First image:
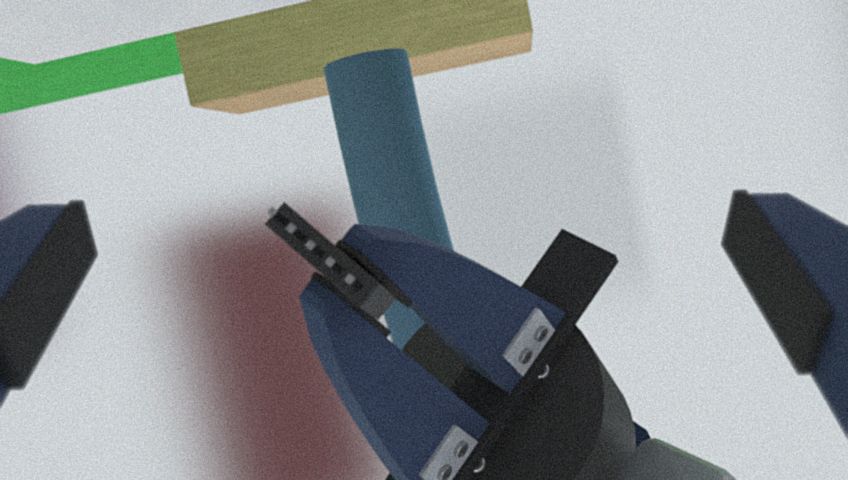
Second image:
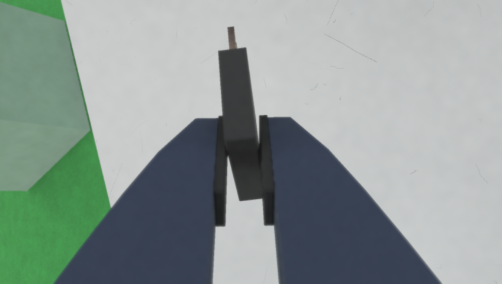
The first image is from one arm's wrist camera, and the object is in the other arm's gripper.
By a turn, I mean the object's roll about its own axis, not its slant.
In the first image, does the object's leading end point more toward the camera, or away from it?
Toward
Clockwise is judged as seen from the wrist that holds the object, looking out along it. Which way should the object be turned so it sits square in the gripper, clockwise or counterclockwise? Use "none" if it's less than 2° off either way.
Clockwise
